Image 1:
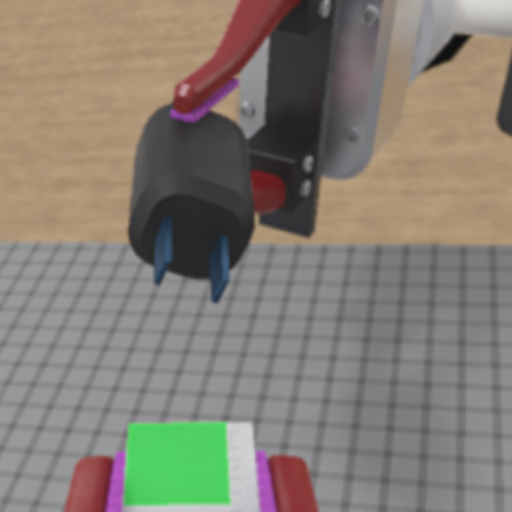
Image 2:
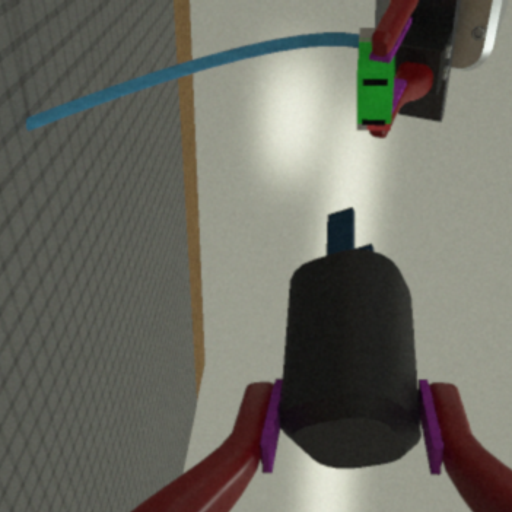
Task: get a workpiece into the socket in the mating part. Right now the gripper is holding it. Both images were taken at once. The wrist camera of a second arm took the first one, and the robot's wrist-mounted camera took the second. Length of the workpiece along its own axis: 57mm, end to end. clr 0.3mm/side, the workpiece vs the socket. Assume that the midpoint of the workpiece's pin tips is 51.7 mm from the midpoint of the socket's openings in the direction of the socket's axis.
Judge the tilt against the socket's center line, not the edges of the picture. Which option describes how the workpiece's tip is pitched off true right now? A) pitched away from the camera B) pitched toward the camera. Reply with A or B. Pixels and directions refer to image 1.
A
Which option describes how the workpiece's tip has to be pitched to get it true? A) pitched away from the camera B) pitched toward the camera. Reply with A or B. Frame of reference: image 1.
B
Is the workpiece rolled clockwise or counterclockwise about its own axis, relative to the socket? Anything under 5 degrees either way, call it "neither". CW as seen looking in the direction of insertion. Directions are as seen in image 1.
Counterclockwise
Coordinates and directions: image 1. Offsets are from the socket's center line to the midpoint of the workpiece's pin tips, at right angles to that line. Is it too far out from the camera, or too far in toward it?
Too far out from the camera, 4.4 mm.
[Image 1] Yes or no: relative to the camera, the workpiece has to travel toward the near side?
Yes
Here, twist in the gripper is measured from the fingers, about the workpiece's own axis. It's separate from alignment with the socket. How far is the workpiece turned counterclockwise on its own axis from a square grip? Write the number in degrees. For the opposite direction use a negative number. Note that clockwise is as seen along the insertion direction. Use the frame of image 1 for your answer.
22
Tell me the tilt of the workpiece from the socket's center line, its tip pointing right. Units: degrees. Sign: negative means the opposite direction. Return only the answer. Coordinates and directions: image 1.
0
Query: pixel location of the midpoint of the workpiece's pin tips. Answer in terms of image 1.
(191, 283)
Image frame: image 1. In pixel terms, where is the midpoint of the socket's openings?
(190, 447)
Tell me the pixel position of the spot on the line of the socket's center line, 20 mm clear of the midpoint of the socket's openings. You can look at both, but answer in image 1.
(190, 365)
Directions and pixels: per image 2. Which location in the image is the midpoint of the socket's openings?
(374, 103)
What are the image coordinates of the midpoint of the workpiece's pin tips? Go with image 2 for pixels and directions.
(351, 230)
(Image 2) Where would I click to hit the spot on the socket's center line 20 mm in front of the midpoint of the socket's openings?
(372, 147)
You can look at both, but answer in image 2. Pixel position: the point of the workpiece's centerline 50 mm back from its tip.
(351, 414)
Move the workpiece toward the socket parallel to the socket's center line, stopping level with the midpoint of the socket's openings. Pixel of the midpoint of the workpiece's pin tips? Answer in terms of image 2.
(359, 101)
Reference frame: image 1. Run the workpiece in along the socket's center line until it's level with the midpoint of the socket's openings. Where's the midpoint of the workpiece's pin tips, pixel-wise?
(193, 467)
